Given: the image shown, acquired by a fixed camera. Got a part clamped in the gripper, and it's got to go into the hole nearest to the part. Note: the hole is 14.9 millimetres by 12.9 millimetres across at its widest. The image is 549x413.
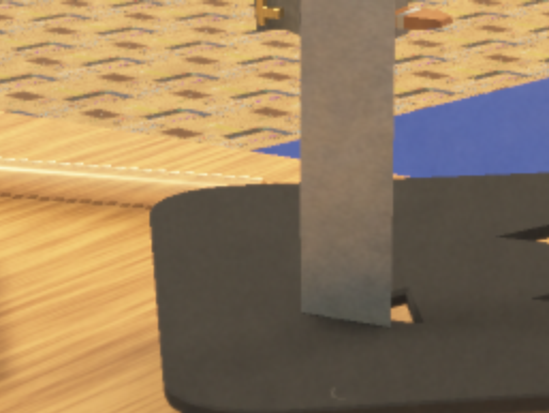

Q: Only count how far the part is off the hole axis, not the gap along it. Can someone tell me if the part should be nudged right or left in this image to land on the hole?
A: It should be nudged right.
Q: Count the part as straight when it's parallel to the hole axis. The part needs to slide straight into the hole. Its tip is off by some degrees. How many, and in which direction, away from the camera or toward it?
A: 2 degrees, toward the camera.
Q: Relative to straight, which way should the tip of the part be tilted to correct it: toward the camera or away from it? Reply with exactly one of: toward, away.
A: away
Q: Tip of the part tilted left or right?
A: Left
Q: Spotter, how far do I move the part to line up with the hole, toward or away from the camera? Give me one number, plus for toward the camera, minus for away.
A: -5.5 mm
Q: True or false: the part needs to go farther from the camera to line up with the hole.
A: True
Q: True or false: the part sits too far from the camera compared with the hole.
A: False
